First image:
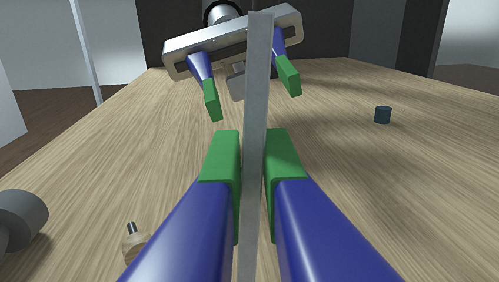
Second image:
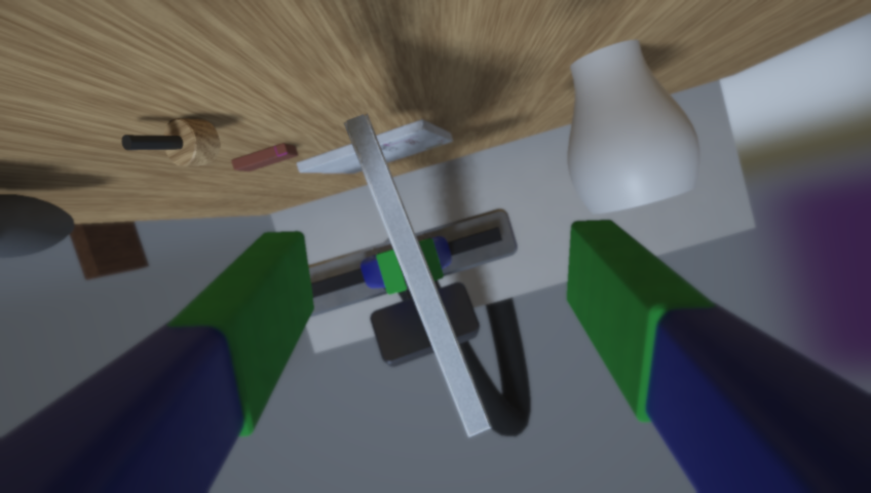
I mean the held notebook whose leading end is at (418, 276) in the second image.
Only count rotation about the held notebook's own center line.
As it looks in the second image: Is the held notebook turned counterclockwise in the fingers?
yes
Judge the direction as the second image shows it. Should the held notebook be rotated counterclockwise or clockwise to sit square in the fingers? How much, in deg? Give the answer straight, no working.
clockwise, 5°
